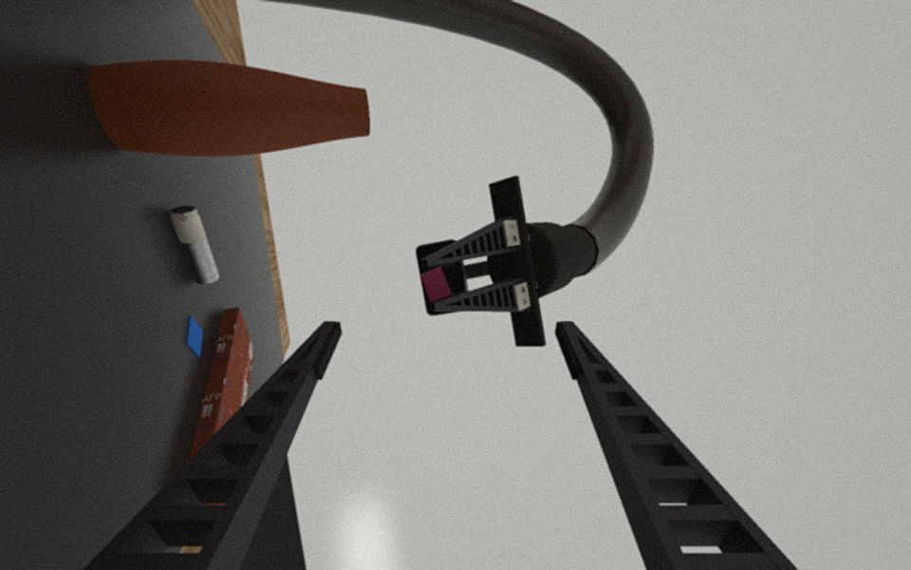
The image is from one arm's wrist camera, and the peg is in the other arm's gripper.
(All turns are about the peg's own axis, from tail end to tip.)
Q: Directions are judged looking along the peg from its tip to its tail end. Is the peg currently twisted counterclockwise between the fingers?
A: Yes
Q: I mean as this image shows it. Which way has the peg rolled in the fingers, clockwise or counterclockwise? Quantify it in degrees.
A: Counterclockwise, 10.9°
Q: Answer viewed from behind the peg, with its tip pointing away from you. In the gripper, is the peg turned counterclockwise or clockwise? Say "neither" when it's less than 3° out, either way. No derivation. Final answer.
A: Clockwise
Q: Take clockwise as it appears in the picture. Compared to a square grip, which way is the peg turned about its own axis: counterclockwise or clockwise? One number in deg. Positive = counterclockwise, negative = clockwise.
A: 10.9
